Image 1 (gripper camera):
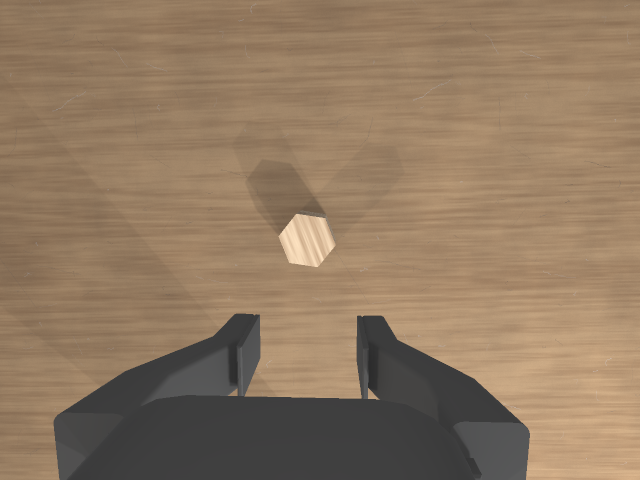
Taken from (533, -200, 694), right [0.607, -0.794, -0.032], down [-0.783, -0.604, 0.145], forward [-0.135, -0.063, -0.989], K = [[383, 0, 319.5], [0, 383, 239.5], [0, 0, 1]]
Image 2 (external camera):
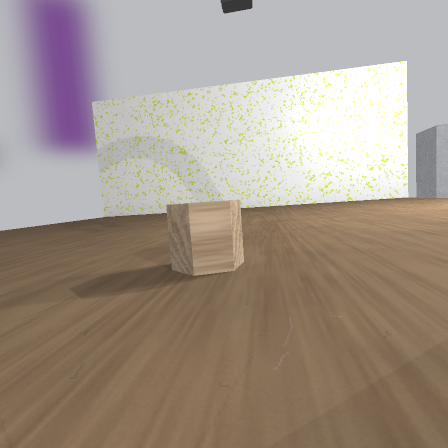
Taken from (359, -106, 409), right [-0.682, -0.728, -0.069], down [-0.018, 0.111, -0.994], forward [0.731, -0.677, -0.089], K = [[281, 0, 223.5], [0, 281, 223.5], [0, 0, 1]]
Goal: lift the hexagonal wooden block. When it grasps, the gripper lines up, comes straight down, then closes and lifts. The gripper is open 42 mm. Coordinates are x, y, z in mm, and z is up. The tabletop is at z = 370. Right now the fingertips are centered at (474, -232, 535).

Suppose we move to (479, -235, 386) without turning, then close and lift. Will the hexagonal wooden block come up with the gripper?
No

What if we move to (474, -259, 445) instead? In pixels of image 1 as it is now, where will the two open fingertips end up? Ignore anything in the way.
(317, 307) and (380, 308)
